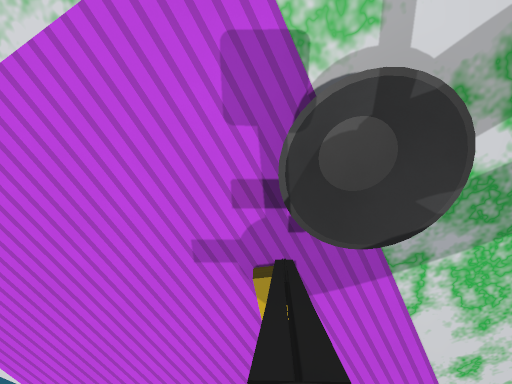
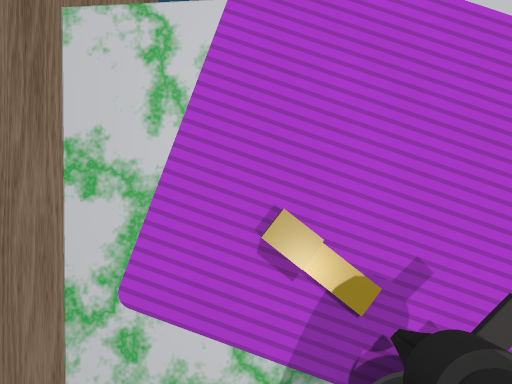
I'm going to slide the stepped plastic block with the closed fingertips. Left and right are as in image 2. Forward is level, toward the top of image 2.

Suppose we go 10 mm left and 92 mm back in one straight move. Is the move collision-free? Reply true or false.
true
